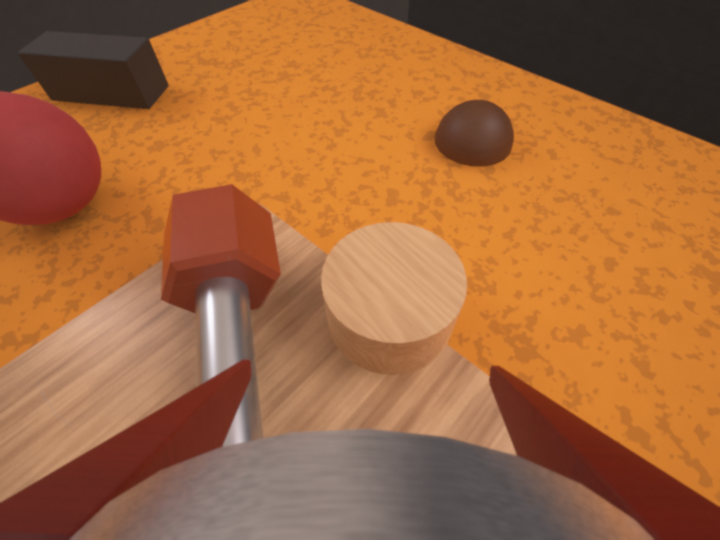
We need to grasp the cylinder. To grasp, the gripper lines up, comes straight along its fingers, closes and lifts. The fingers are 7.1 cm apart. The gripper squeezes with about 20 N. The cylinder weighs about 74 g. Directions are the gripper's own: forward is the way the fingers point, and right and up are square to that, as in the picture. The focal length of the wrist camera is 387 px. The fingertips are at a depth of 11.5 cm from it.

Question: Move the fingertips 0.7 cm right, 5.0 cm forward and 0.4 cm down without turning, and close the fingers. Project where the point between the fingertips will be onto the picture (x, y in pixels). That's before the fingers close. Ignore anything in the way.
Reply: (386, 319)

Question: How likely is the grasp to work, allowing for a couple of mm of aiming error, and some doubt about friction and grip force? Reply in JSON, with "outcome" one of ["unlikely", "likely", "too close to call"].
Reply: {"outcome": "unlikely"}
